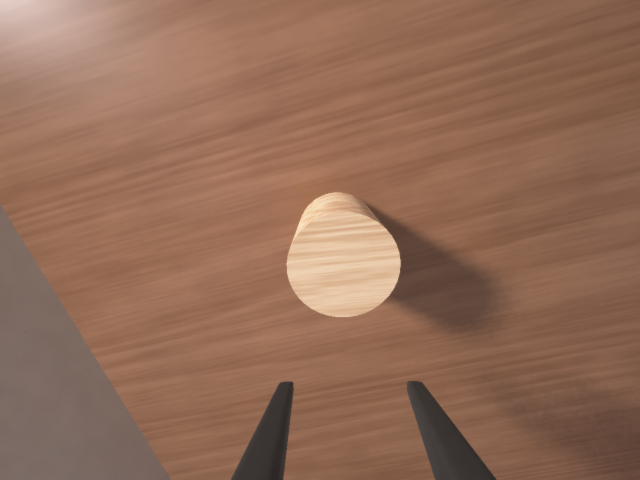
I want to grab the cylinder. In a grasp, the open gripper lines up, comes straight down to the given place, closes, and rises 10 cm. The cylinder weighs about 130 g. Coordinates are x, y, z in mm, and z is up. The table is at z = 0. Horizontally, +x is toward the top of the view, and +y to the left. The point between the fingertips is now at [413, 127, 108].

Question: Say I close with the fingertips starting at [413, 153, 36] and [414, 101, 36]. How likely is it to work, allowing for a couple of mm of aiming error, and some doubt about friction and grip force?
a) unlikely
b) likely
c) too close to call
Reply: a
